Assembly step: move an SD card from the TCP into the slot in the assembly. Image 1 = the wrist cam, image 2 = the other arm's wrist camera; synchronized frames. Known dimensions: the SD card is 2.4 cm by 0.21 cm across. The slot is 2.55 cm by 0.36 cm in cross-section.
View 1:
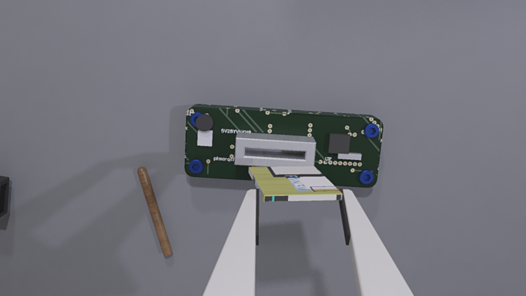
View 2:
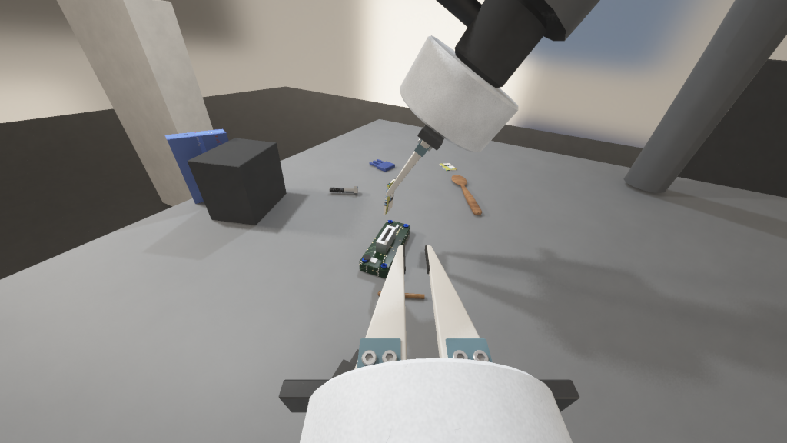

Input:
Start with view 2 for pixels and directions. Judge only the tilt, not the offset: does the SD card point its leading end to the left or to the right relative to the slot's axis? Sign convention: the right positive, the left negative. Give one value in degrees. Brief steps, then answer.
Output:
Leading end at [387, 210]
30 mm back along its center line: [391, 183]
If it were straight, that would be at [389, 185]
The difference has a component of 1.9 px to the right
At about 1.01 px/mm, that's 1.9 / 1.01 = 1.9 mm
Its rear end leans asin(1.9 / 30) = 4° that way, so its leading end points to the left
=> -4

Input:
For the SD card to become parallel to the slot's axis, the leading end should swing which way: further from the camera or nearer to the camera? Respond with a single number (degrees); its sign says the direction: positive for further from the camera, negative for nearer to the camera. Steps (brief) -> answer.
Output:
If it were straight, the SD card would be seen about 57° from end-on
It's seen about 67° from end-on
Its rear end leans 67 - 57 = 10° further from the camera, so its leading end points nearer to the camera
=> 10

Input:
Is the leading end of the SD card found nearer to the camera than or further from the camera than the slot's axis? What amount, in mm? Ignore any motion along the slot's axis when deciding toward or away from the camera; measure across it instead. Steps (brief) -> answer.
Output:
View 2: leading end at [387, 210], slot at [386, 234]
View 1: leading end at [281, 169], slot at [275, 154]
Let g be the gap along the axis, d the offset away from view 2's camera, and s the offset to the right in view 2
s ≈ -0.6 mm
In view 2 it looks 24.4 mm out along the axis: 0.79 g + 0.61 d = 24.4
In view 1 it looks 1.8 mm across the axis (right is positive): 0.99 d + 0.15 s = 1.8
Solving: g = 29.4 mm, d = 1.9 mm
=> 1.9 mm further

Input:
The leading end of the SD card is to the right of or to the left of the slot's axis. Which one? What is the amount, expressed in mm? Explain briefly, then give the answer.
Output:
Leading end at [387, 210], slot at [386, 234]
Gap along the axis ≈ 29.5 mm
Pushed straight in, it lands at [386, 233]
Its miss has a component of 0.5 px to the left
Scale that way ≈ 0.9 px/mm
Offset = 0.5 / 0.9 = 0.6 mm
=> 0.6 mm left

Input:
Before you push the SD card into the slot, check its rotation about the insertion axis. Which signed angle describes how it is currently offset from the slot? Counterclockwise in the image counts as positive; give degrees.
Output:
+2°

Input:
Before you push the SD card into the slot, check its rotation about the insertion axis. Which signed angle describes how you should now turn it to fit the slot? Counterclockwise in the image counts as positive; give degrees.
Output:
-2°

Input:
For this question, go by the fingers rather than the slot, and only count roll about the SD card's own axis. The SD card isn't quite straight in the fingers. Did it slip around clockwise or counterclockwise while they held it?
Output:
It slipped around clockwise, 2 degrees.

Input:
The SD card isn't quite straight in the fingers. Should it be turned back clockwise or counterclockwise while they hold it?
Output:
It should be turned back counterclockwise, 2 degrees.

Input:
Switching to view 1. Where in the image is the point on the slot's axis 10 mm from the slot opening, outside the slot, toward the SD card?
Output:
[275, 159]

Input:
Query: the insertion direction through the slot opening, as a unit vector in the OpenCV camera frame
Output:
[0.00, -0.21, 0.98]

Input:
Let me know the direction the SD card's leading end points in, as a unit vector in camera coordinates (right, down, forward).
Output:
[-0.17, -0.23, 0.96]

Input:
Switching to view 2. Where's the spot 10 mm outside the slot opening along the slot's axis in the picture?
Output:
[387, 227]

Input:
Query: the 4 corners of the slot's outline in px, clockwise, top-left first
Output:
[389, 227], [392, 228], [384, 241], [380, 240]

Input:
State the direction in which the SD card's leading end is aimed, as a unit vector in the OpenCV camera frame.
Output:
[-0.14, 0.89, 0.44]

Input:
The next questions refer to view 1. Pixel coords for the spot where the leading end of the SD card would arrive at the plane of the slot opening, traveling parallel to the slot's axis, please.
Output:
[279, 151]
